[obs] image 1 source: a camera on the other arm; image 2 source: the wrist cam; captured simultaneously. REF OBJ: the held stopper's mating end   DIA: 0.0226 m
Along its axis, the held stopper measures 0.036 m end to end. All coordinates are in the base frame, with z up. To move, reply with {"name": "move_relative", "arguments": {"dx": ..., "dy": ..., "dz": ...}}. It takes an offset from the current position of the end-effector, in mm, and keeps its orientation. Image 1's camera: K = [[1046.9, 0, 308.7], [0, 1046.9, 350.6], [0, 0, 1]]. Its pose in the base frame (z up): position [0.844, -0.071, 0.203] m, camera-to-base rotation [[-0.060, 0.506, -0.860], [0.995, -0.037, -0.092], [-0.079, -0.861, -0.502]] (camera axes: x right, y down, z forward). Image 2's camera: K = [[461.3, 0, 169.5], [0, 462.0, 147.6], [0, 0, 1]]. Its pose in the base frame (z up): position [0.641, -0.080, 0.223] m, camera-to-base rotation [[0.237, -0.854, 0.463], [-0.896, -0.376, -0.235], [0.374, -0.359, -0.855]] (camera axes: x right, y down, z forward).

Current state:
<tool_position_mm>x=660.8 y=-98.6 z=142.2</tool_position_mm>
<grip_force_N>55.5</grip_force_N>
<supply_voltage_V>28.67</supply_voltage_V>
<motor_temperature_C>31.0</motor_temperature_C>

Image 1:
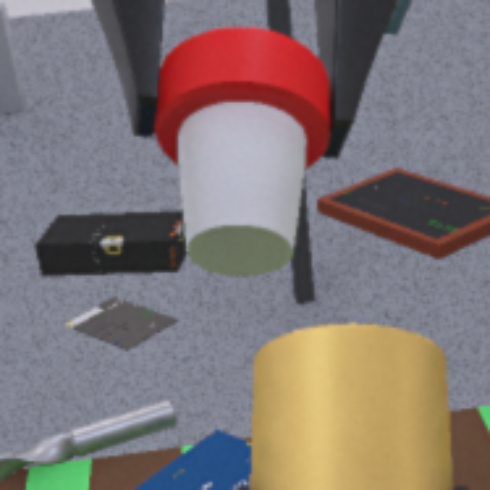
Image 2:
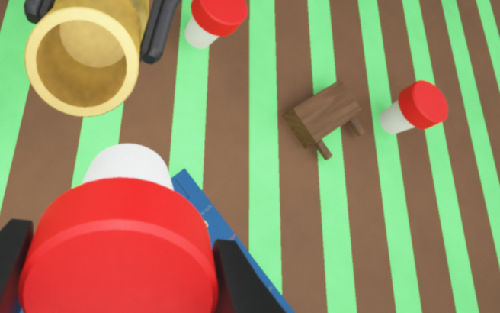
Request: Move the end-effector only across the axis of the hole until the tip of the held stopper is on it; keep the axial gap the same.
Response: {"name": "move_relative", "arguments": {"dx": 7.0, "dy": 19.3, "dz": 9.1}}
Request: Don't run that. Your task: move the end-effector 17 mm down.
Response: {"name": "move_relative", "arguments": {"dx": 0.0, "dy": 0.0, "dz": -17.0}}
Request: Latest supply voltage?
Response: 28.67 V
